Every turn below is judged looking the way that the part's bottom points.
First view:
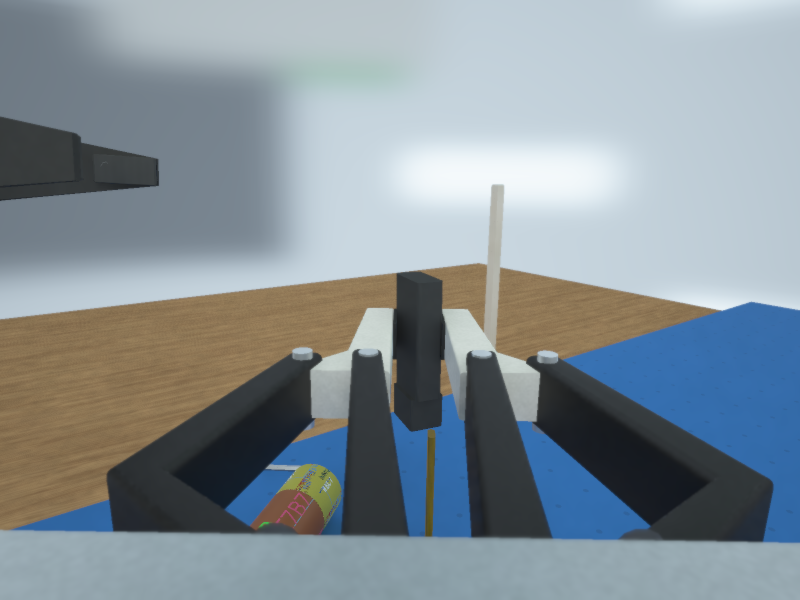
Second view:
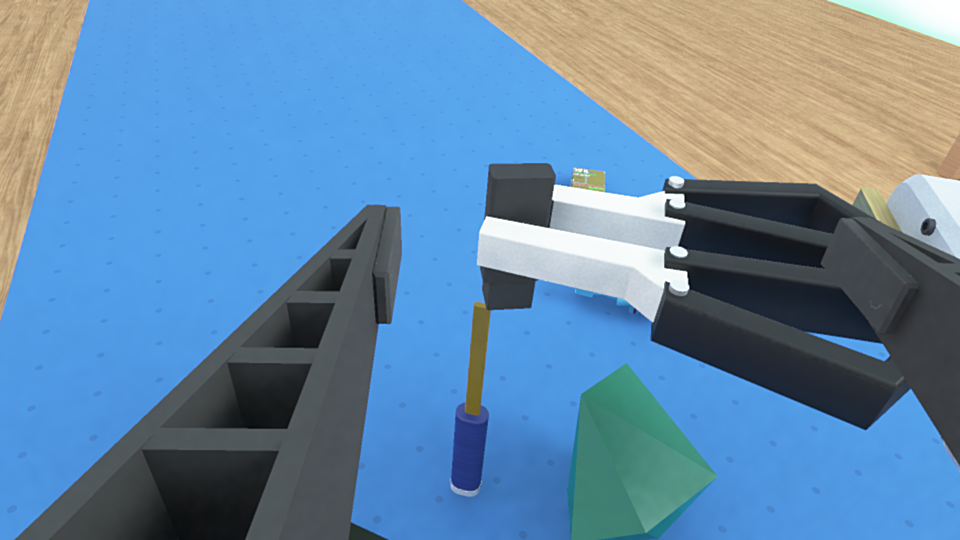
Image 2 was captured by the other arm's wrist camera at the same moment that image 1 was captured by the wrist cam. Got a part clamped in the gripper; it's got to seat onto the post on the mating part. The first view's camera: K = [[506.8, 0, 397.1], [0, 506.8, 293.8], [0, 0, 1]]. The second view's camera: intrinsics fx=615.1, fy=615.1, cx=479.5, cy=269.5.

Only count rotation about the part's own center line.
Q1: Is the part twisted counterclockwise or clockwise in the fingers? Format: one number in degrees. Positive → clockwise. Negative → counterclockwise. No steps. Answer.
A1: -22
